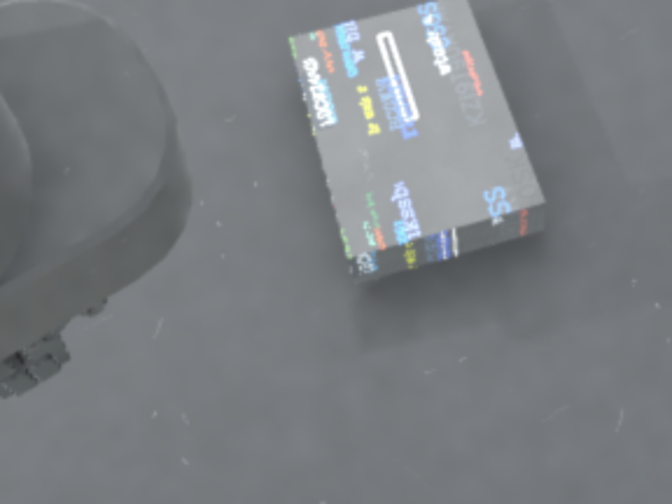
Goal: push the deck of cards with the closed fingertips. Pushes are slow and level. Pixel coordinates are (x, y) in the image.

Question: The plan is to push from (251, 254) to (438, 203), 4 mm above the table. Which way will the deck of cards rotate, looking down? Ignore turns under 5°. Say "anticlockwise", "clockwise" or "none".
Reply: anticlockwise
